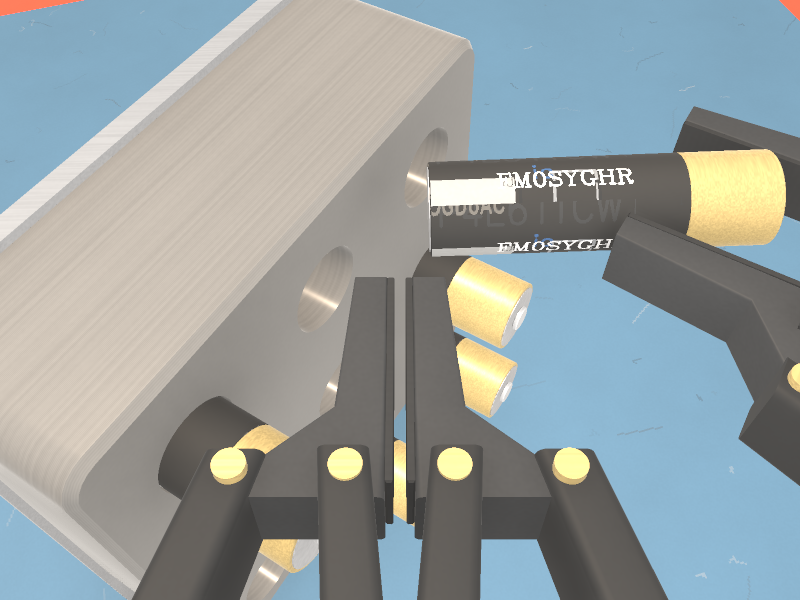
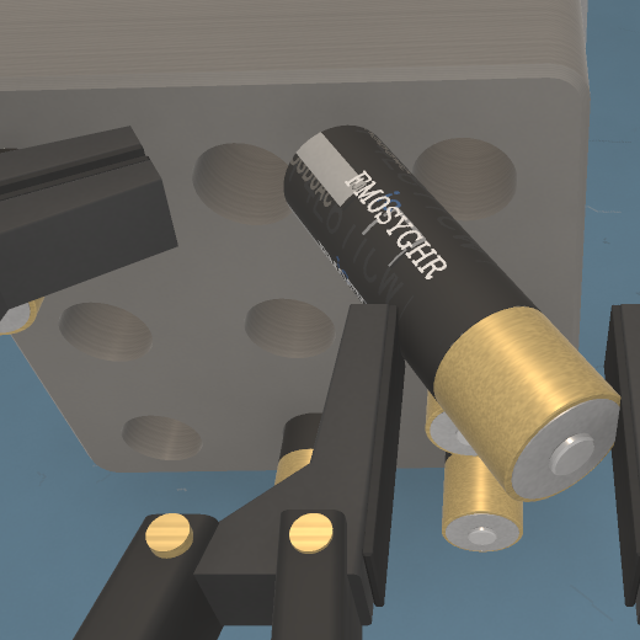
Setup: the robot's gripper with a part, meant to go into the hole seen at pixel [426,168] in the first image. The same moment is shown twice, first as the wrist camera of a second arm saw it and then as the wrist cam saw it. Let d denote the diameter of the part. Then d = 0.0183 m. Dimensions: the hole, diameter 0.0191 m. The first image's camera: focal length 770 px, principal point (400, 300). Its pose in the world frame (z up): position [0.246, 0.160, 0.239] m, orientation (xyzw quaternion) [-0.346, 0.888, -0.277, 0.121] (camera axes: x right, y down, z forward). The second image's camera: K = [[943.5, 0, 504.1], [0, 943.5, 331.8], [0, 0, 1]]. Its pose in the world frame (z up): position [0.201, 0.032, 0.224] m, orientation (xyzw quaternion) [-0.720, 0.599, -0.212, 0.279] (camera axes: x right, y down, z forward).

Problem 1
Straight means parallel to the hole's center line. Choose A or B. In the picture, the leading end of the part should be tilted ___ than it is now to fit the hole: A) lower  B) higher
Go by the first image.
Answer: B
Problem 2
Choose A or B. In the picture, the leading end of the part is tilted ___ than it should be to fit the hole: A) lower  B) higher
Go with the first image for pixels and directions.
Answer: A
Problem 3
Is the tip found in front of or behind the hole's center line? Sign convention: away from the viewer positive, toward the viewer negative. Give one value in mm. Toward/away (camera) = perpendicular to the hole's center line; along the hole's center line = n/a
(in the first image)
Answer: -21.8
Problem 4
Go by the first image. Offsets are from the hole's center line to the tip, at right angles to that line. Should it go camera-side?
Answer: No.
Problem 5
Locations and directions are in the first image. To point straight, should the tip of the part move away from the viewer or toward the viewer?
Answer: away
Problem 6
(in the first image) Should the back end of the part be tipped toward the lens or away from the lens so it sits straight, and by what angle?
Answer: Toward the lens, 22°
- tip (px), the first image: (428, 209)
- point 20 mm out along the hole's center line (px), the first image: (506, 201)
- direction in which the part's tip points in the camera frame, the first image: [-1.00, 0.03, 0.02]
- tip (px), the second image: (335, 174)
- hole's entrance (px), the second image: (464, 181)
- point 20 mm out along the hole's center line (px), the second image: (460, 259)
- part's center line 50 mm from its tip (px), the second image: (502, 372)
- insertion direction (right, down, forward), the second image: [0.00, -0.75, 0.66]
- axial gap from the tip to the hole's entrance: 12.1 mm
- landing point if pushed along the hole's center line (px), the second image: (344, 129)
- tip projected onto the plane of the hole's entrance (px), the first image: (376, 186)
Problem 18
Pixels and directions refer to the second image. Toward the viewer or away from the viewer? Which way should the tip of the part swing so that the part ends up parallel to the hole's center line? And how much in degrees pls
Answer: toward, 8°
